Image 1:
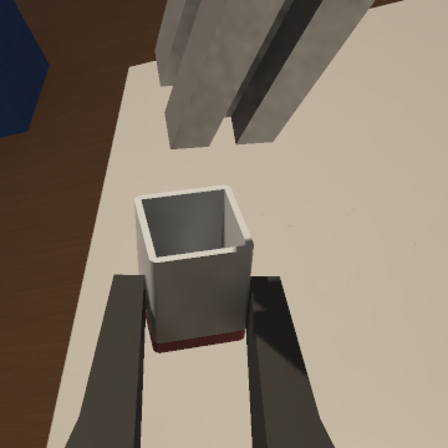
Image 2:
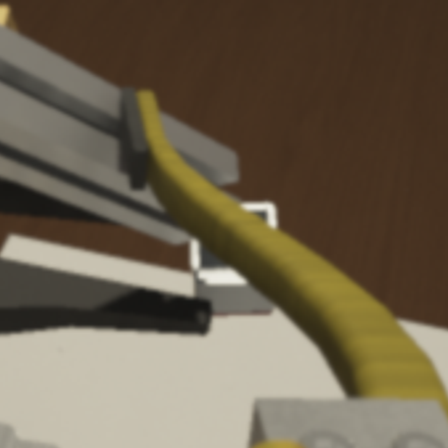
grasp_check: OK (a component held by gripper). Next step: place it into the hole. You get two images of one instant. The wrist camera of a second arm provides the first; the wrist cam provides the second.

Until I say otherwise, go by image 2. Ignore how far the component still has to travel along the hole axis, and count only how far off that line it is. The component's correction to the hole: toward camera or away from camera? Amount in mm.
Away from camera, 2.0 mm.
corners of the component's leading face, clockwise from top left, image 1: [154, 50], [255, 46], [273, 142], [170, 149]
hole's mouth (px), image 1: [192, 221]
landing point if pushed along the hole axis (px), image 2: [205, 250]
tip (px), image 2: [205, 199]
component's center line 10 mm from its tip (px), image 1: [230, 59]
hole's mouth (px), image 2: [234, 243]
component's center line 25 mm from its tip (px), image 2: [127, 162]
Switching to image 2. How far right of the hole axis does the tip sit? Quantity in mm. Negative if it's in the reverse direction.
-6.1
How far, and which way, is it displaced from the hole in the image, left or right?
6.1 mm left
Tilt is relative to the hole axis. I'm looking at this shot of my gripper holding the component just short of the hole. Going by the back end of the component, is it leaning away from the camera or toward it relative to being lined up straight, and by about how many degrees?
Toward the camera, 8°
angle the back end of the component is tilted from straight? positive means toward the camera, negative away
+8°
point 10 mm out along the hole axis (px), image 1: [193, 175]
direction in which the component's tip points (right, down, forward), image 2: [0.67, 0.31, 0.67]
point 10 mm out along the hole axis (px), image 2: [235, 226]
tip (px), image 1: [214, 96]
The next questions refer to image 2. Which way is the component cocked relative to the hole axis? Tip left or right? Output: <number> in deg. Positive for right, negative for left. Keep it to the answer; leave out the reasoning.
+32
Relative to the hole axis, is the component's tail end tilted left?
yes
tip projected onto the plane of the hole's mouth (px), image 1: [208, 243]
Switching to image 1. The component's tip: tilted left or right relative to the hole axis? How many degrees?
11° left
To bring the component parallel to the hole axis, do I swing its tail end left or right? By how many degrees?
11° left
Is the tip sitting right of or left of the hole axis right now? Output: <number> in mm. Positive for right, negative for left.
+2.9
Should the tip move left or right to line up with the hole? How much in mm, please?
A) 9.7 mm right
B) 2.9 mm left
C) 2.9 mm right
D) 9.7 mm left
B
